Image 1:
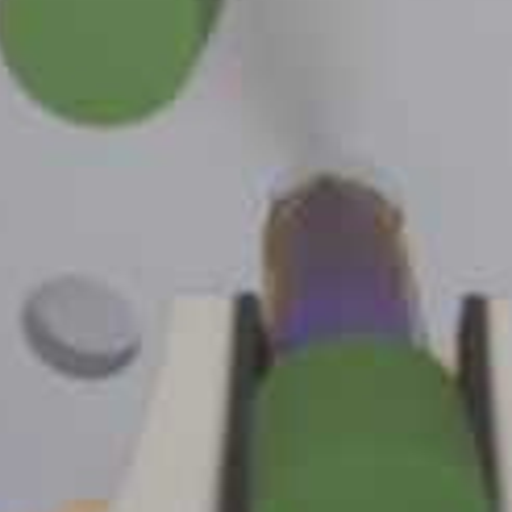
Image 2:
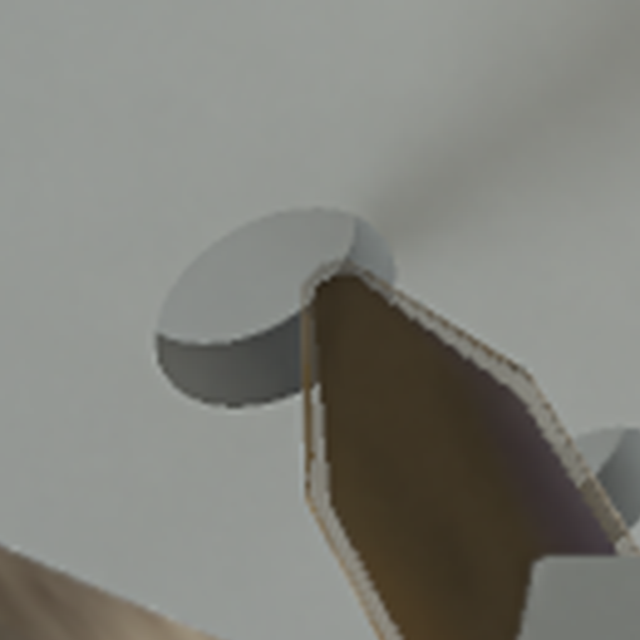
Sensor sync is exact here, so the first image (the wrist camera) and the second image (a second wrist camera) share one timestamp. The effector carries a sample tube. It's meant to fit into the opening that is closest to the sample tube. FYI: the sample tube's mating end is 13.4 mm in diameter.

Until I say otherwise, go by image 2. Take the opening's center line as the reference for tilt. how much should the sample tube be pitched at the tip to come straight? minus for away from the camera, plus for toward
-7°
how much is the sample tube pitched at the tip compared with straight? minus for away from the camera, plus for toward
+7°
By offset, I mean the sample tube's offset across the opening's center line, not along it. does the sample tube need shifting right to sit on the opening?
no
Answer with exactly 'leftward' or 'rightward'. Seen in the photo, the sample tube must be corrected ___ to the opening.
leftward
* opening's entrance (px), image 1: (336, 211)
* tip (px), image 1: (325, 185)
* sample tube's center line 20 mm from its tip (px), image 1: (338, 285)
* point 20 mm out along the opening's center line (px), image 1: (324, 311)
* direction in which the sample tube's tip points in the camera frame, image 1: [-0.10, -0.35, 0.93]
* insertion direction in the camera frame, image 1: [0.02, -0.35, 0.94]
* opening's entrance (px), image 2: (277, 311)
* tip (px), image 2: (330, 280)
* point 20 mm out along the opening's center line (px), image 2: (431, 576)
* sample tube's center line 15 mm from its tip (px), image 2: (449, 491)
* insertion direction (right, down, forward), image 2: [-0.50, -0.64, 0.58]
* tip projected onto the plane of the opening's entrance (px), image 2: (327, 274)
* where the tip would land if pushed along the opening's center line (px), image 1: (325, 183)
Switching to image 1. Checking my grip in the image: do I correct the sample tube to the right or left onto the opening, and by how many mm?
Right, 2 mm
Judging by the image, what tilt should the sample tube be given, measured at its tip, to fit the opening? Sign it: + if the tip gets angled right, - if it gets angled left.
7°
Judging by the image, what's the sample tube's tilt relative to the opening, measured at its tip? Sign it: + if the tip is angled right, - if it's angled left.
-7°
